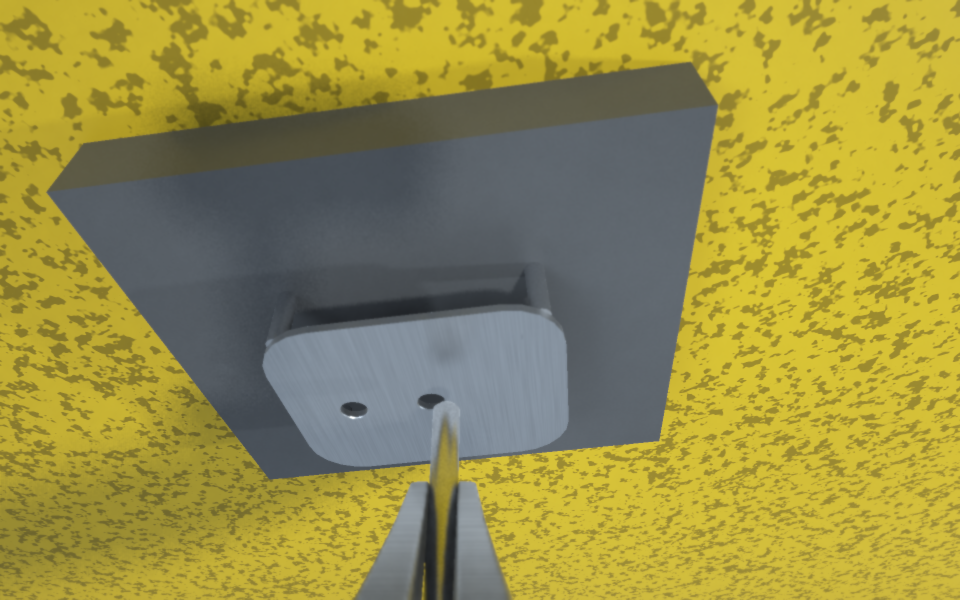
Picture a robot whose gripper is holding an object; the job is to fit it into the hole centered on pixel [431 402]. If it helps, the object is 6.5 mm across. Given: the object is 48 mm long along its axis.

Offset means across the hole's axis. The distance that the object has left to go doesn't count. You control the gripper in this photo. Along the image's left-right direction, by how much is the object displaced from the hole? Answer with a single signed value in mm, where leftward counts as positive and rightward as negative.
-3.9 mm

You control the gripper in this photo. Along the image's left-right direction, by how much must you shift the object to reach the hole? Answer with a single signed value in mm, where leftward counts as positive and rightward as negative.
+3.9 mm

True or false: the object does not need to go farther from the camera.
False

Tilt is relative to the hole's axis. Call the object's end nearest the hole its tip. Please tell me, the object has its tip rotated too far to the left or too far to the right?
Too far to the right.

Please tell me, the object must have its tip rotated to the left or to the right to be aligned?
To the left.
